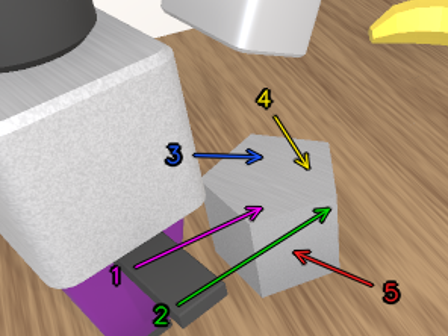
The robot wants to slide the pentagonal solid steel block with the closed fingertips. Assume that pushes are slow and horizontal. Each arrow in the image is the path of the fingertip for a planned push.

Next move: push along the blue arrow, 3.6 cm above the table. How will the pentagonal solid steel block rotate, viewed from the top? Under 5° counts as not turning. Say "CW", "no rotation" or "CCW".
CW
